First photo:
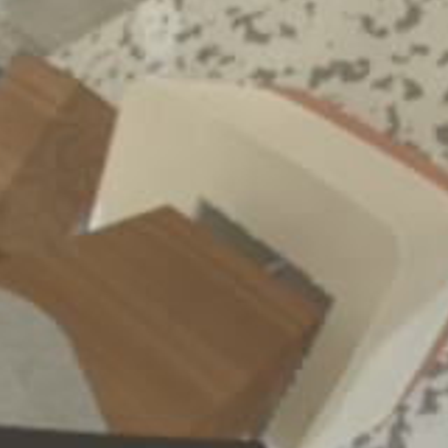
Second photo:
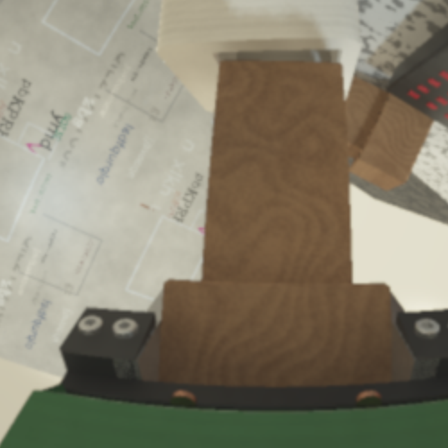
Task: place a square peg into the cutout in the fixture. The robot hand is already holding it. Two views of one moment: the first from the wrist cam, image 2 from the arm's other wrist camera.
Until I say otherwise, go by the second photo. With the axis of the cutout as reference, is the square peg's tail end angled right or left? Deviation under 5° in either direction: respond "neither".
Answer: neither
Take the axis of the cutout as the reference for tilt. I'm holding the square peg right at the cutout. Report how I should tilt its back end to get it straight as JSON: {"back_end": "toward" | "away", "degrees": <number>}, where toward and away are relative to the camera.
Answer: {"back_end": "away", "degrees": 15.2}
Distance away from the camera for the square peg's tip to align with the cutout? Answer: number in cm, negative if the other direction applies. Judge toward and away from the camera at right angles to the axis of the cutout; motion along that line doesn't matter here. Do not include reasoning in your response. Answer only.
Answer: 0.02
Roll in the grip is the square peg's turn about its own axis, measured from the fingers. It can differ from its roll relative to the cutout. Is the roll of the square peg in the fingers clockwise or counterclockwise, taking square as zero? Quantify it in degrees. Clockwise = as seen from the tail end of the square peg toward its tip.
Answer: 0.2° clockwise
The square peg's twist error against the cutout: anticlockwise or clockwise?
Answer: The twist error is clockwise.
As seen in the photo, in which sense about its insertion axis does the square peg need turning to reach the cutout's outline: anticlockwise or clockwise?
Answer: anticlockwise
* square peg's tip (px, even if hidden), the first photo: (208, 328)
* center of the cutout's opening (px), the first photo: (229, 322)
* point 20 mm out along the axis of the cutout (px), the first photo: (163, 339)
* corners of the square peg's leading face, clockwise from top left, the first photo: (174, 210), (317, 311), (235, 440), (117, 342)
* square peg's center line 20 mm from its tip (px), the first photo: (156, 363)
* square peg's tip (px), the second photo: (280, 91)
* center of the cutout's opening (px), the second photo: (280, 72)
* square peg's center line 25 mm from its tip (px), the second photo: (279, 157)
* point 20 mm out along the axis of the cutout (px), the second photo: (280, 128)
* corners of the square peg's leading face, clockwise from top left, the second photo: (224, 60), (338, 62), (326, 118), (233, 116)
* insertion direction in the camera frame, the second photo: [0.00, -0.99, 0.10]
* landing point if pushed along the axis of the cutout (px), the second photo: (280, 72)
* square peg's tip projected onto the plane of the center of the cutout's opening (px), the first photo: (230, 323)
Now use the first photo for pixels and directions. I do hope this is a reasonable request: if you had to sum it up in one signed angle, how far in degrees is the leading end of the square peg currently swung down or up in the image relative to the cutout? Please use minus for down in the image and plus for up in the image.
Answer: +11.0°
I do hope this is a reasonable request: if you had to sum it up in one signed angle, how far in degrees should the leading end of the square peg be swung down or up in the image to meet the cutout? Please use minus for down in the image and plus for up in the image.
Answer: -11.0°
